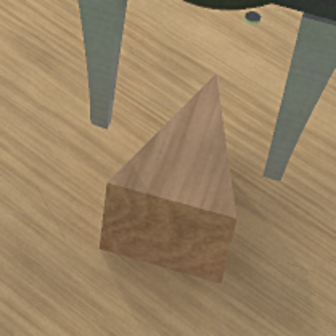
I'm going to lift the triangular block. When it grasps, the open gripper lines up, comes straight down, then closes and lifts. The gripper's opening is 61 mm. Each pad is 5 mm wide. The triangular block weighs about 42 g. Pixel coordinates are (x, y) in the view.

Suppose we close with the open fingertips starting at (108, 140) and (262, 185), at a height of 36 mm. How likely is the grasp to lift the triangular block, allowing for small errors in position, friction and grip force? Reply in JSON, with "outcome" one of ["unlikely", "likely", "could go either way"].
{"outcome": "likely"}
